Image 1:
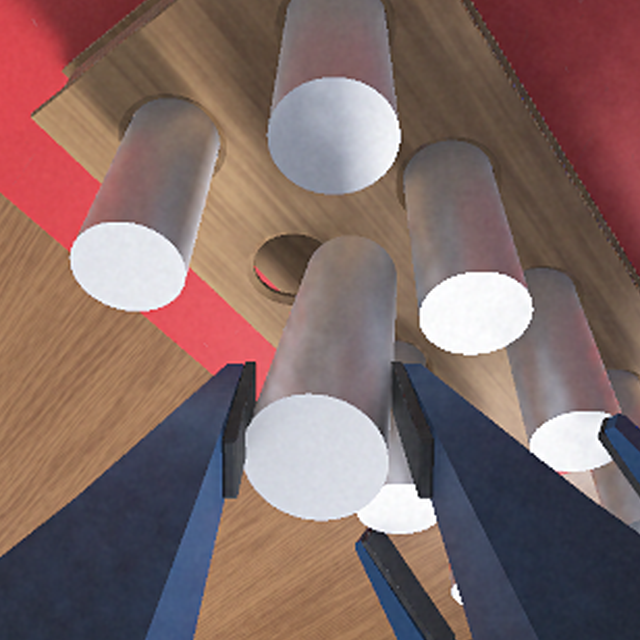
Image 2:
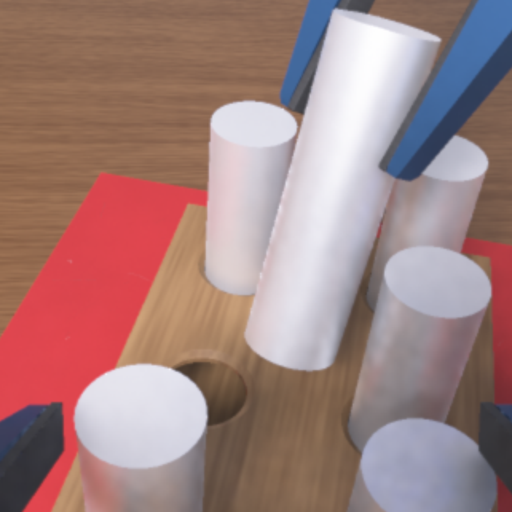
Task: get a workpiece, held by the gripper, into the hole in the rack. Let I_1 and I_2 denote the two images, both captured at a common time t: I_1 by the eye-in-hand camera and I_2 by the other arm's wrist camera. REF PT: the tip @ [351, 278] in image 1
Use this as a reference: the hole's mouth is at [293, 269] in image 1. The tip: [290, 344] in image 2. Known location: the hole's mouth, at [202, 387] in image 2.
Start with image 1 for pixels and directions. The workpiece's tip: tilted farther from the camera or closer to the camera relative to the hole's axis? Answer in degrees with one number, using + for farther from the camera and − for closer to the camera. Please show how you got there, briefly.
If it were straight, the workpiece would be seen about 40° from end-on
It's seen about 22° from end-on
Its rear end leans 40 - 22 = 18° closer to the camera, so its tip points farther from the camera
Answer: 18
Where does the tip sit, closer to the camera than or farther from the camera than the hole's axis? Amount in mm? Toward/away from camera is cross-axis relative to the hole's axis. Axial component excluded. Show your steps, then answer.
Image 1: tip at [351, 278], hole at [293, 269]
Image 2: tip at [290, 344], hole at [202, 387]
Let g be the gap along the axis, d the offset away from image 1's camera, and s the offset to the right in image 1
s ≈ 15.7 mm
In image 1 it looks 1.1 mm out along the axis: 0.63 g + 0.77 d - 0.04 s = 1.1
In image 2 it looks 11.3 mm out along the axis: 0.65 g - 0.49 d - 0.58 s = 11.3
Solving: g = 20.5 mm, d = -14.5 mm
Answer: 14.5 mm closer
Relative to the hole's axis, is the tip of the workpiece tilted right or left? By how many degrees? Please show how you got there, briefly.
Tip at [351, 278]
50 mm back along its center line: [332, 372]
If it were straight, that would be at [353, 436]
The difference has a component of 25.2 px left
At about 5.04 px/mm, that's 25.2 / 5.04 = 5.0 mm
Its rear end leans asin(5.0 / 50) = 6° that way, so its tip points right
Answer: 6° right
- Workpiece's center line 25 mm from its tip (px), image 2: [317, 254]
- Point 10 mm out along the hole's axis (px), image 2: [204, 361]
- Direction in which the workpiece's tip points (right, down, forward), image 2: [-0.24, 0.88, 0.42]
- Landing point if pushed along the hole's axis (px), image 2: [282, 397]
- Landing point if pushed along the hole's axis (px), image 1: [350, 231]
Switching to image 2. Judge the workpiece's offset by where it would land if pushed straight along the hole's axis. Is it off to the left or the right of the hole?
right
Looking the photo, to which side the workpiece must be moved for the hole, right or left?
Left
